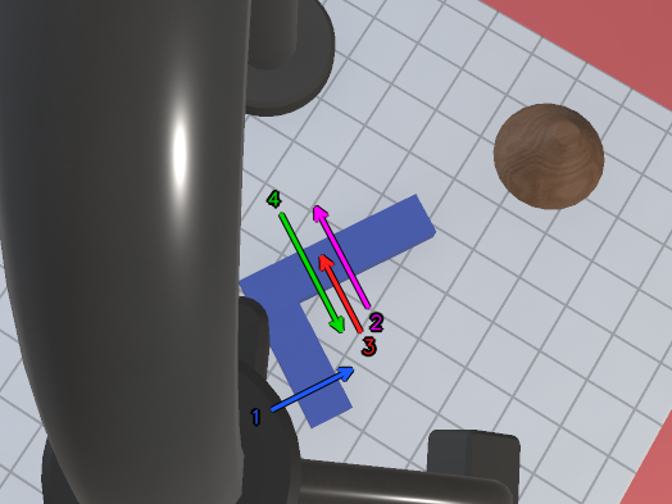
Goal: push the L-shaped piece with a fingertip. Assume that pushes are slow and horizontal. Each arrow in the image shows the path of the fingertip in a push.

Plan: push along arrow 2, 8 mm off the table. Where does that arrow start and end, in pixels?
From (367, 306) to (316, 208)

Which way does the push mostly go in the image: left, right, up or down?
up

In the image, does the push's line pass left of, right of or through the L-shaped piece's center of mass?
Right of it

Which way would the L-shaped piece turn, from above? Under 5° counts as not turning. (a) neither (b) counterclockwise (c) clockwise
b
